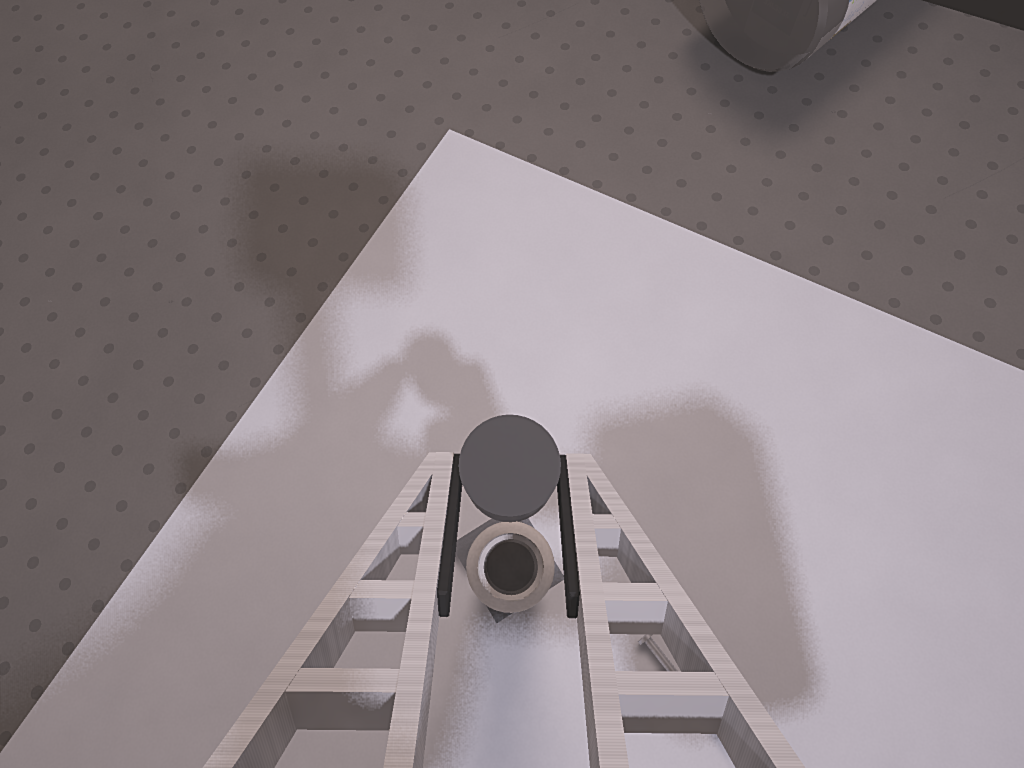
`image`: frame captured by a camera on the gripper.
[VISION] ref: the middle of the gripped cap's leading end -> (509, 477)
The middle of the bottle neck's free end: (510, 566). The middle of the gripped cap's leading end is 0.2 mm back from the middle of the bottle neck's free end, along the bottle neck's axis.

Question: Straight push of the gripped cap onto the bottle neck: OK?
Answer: No. Move the gripped cap 16.4 mm toward the bottom of the picture. Then slide it straight on.
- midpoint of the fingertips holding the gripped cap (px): (509, 464)
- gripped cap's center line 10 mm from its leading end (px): (509, 470)
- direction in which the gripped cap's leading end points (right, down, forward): [0.00, 0.25, 0.97]
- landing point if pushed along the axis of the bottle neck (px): (509, 477)
